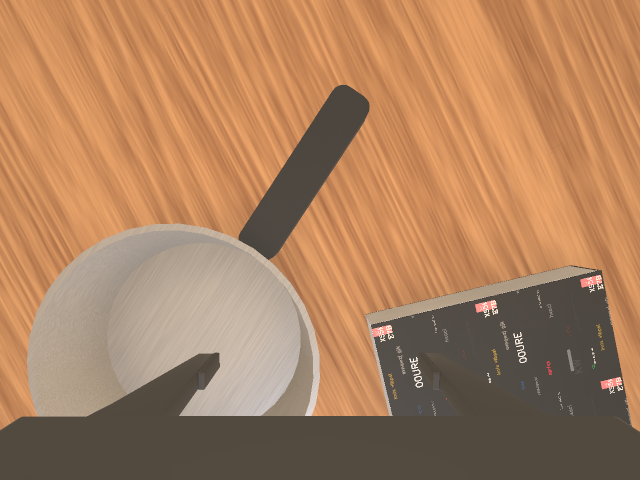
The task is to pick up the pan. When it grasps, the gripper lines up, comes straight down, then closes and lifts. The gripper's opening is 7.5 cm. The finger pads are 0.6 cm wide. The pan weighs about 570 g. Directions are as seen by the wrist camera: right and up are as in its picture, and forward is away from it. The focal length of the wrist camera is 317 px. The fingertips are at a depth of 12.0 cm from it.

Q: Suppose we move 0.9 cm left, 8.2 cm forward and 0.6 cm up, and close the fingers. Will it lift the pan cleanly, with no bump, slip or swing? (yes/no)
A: no

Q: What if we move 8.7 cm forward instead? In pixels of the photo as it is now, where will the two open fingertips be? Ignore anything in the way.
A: (262, 309) and (376, 309)

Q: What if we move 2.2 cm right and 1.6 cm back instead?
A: (271, 378) and (499, 378)
